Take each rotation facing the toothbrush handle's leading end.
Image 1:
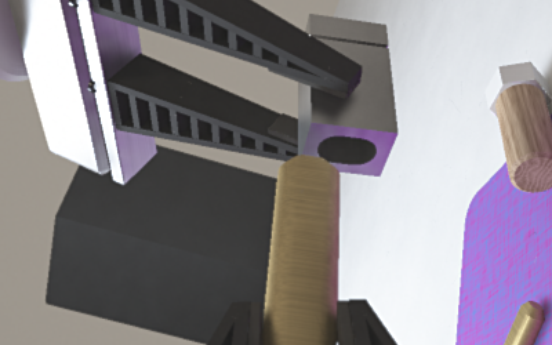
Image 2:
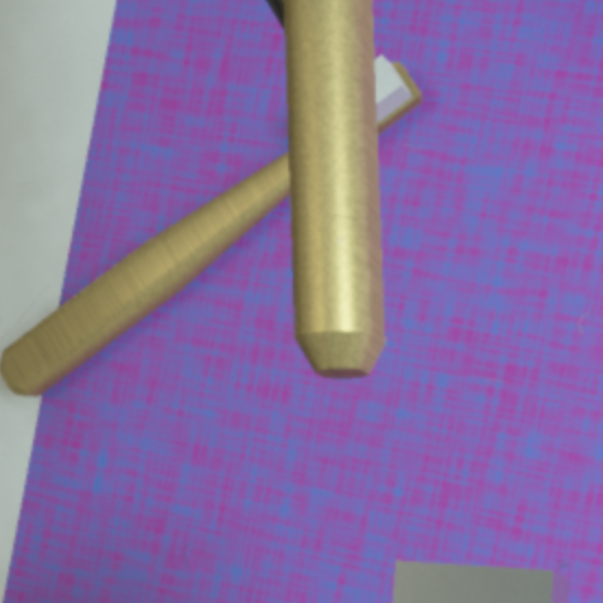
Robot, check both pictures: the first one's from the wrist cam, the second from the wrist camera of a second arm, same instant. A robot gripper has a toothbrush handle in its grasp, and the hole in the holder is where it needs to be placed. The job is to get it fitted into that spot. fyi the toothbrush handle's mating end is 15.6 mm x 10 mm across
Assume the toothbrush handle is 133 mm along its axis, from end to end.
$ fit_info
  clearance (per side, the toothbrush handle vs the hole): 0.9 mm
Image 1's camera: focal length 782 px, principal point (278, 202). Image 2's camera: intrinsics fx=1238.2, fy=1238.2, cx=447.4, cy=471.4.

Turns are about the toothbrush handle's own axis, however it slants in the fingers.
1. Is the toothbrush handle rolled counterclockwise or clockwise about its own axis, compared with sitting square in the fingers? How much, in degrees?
counterclockwise, 10°
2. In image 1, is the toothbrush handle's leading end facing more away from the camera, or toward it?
away
